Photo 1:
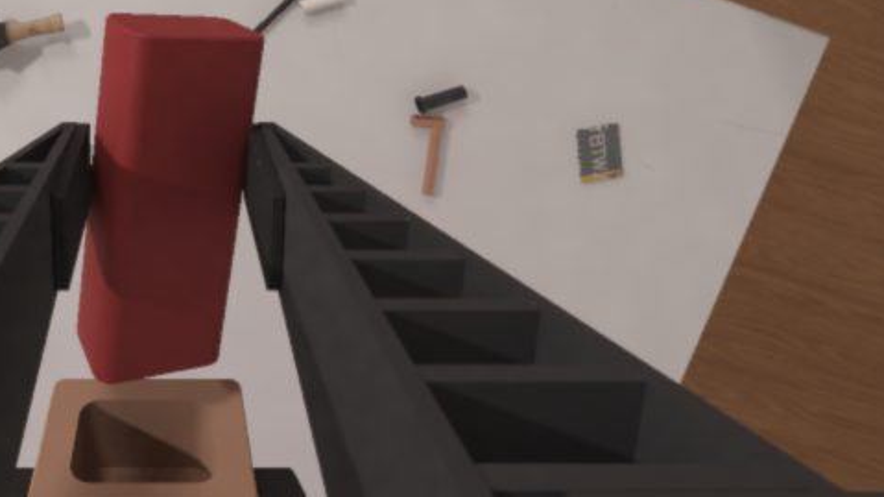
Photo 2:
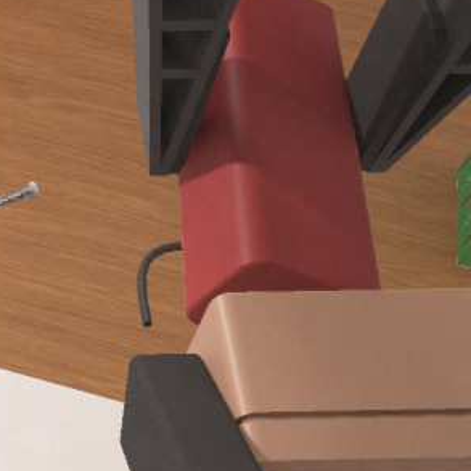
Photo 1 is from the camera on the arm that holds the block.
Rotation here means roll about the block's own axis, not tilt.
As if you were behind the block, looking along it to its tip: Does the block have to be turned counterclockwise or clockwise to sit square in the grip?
clockwise
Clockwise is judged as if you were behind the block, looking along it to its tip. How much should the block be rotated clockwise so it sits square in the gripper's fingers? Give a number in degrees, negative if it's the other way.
22
